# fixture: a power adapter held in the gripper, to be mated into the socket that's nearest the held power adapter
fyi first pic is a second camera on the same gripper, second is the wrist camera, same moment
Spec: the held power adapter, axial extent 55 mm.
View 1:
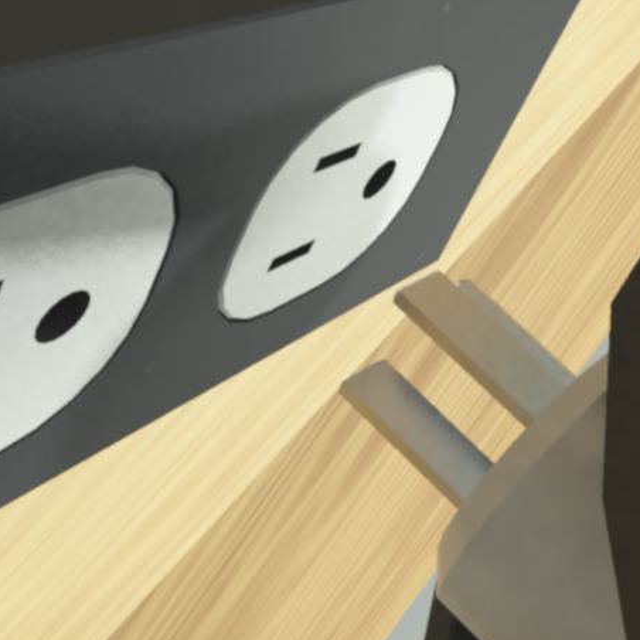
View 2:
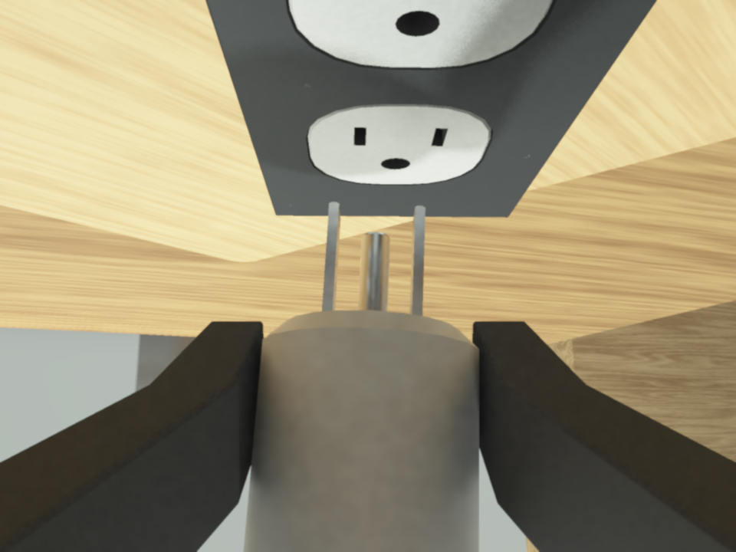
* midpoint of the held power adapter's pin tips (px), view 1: (418, 311)
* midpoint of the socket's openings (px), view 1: (345, 194)
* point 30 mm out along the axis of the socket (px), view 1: (575, 378)
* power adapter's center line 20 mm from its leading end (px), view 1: (565, 450)
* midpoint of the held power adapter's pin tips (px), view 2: (376, 223)
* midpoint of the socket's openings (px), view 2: (397, 150)
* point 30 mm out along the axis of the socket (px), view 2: (399, 327)
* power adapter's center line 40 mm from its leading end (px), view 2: (364, 485)
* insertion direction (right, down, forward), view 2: [0.00, -0.97, 0.24]
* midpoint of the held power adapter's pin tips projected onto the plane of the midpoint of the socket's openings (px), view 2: (376, 143)
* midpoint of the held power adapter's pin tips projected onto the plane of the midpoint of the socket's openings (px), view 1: (316, 228)
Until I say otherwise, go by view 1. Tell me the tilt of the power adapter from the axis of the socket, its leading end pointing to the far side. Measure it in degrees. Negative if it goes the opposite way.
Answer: 1
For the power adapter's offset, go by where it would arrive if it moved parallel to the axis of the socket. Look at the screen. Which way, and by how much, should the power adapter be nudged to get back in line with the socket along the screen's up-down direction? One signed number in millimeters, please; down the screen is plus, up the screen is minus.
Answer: -4.6 mm
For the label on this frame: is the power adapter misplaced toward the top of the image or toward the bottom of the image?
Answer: Bottom
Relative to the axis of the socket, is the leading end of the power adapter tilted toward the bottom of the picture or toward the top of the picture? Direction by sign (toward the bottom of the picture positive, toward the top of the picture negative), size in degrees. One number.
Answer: -4
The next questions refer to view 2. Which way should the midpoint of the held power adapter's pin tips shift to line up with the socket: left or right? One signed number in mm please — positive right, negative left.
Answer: 3.5
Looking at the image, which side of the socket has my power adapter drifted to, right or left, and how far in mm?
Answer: Left, 3.5 mm
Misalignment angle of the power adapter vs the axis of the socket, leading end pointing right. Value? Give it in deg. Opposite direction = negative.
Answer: 3
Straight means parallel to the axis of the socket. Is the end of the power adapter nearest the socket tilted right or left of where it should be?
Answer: right
